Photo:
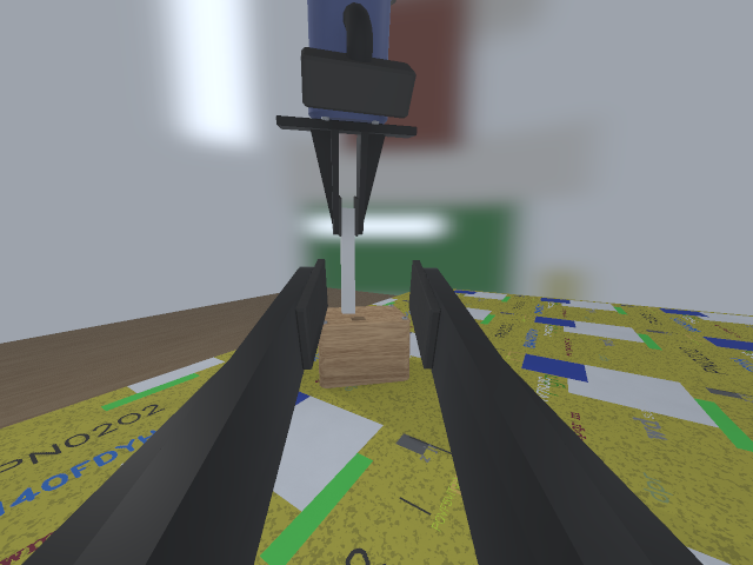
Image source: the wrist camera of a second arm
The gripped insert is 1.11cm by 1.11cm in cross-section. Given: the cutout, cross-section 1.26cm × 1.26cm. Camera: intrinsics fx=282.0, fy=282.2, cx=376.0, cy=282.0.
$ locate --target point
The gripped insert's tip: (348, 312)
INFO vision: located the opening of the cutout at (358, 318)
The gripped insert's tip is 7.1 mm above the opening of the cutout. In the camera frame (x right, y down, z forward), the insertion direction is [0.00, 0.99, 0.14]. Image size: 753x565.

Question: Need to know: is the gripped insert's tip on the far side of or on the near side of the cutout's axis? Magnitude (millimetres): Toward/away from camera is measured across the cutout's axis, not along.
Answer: Unclear from this view: probably between 13.0 mm to the near side and 4.0 mm to the far side. I'd look again from closer, or from another side.

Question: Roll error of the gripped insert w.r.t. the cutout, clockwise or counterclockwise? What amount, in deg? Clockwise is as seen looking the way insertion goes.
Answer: Hard to tell from this view: probably between 31.0° clockwise and 13.0° counterclockwise. I'd look again from closer, or from another side.

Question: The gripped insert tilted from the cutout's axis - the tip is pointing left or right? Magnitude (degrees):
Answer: 0.4° left

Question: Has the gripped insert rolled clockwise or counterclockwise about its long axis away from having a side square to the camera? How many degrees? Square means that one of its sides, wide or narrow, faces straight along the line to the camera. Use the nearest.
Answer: Can't tell exactly from this view: somewhere between 29.0° clockwise and 15.0° counterclockwise. I'd look again from closer, or from another side.

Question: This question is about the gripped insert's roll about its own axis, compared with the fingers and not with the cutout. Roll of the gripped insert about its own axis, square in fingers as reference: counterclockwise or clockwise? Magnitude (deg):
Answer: Unclear from this view: somewhere between 37.0° clockwise and 7.0° counterclockwise. A closer look or another angle would help.
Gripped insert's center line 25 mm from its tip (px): (347, 284)
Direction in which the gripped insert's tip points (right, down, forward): [-0.01, 0.99, 0.14]
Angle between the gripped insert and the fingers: 13.6°
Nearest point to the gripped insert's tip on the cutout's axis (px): (358, 310)
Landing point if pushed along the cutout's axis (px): (348, 319)
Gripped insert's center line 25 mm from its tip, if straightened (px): (347, 284)
